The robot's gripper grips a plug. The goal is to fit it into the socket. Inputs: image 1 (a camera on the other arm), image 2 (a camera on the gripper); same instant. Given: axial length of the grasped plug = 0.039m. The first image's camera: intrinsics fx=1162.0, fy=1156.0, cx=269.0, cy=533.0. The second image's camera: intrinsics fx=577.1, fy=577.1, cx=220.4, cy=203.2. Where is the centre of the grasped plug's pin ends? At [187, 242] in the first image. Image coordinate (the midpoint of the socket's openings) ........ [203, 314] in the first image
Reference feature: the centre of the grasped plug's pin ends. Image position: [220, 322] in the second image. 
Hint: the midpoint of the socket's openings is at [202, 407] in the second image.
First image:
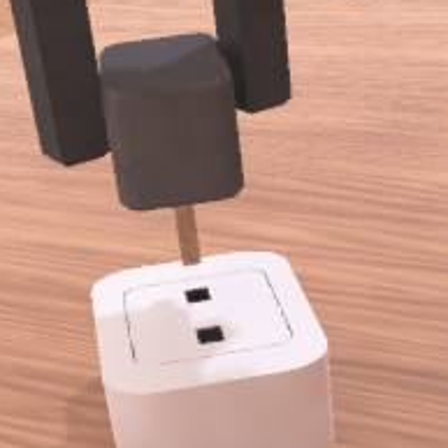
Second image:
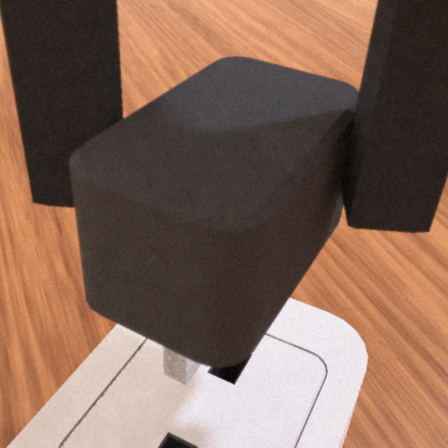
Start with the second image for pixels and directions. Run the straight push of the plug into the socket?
No. Twist the plug 3° anticlockwise, as seen from its top. Shift the plug 2.0 mm to the left and 6.5 mm nearer to the camera. Then slide it straight in.

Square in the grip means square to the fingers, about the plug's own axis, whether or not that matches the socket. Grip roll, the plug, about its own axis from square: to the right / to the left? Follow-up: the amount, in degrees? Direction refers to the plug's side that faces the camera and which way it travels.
Left, 26°
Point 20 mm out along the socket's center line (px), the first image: [191, 228]
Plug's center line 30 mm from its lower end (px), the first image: [167, 104]
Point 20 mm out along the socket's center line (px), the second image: [207, 328]
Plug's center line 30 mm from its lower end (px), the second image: [230, 174]
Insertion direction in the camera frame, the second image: [-0.05, 0.82, 0.58]
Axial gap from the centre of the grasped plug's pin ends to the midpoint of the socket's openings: 14.7 mm
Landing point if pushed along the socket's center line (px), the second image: [215, 377]
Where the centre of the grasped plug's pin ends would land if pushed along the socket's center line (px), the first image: [196, 303]
